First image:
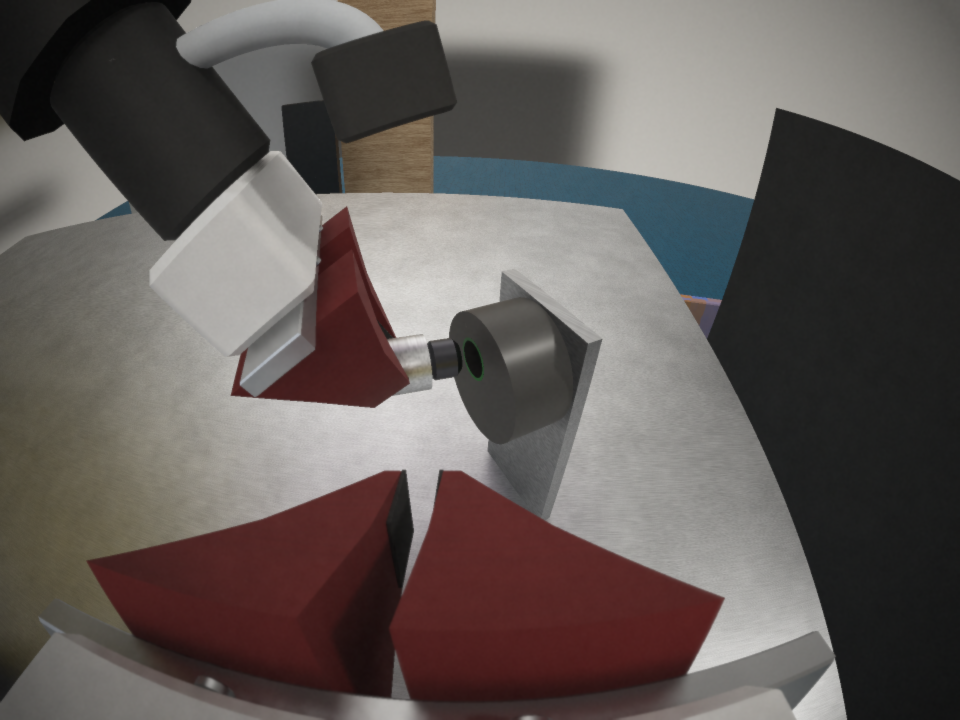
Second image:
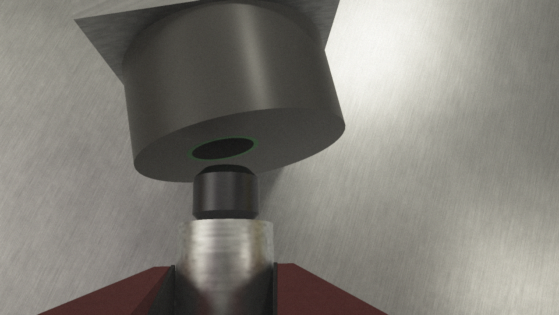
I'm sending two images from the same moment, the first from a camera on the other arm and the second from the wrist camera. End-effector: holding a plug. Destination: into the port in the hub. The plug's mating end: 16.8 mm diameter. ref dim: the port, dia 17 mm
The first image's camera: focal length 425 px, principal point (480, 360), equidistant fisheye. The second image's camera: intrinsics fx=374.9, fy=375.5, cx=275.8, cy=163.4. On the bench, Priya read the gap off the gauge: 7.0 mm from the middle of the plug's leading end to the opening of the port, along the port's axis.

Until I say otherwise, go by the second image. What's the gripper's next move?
Tilt the plug's back end 11 degrees right, pivoting on its leading end. Move the plug 4.0 mm to the far side. Then guide it straight in.
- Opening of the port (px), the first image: (473, 359)
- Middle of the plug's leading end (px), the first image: (458, 356)
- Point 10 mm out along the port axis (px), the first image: (452, 365)
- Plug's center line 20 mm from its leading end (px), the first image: (412, 363)
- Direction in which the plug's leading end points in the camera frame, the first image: [0.95, -0.16, 0.27]
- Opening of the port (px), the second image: (223, 149)
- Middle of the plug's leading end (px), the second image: (226, 170)
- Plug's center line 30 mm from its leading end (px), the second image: (225, 292)
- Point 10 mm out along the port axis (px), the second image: (229, 184)
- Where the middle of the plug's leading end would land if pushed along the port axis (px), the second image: (221, 144)
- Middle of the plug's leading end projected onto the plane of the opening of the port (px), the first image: (473, 352)

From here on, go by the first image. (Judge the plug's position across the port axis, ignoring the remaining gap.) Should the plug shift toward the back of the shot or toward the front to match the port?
Toward the back

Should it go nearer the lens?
No
